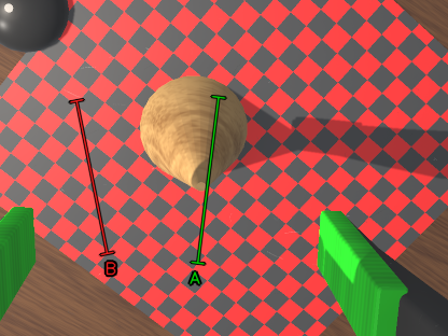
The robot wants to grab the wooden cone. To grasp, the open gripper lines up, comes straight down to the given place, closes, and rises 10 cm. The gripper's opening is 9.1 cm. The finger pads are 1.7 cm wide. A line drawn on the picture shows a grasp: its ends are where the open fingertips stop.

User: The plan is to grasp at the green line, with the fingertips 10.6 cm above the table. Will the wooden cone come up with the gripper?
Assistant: Yes
